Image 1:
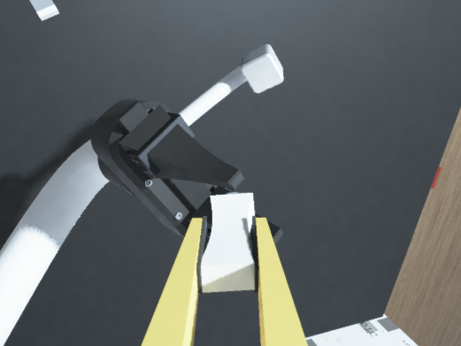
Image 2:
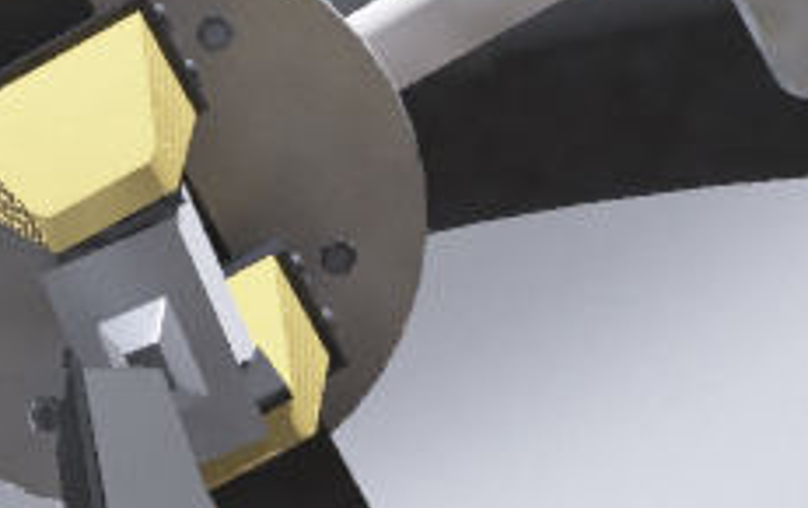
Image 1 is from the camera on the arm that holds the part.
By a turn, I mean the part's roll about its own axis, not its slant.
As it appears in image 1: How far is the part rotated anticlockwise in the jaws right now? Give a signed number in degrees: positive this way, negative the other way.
+5

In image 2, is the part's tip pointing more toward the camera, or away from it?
Toward

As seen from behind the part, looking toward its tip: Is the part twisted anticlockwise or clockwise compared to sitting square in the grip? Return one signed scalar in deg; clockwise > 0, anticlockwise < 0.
-5

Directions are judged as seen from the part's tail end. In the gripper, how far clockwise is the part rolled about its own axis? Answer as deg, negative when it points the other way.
-5

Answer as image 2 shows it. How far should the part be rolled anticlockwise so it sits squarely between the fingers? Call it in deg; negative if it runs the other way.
+5
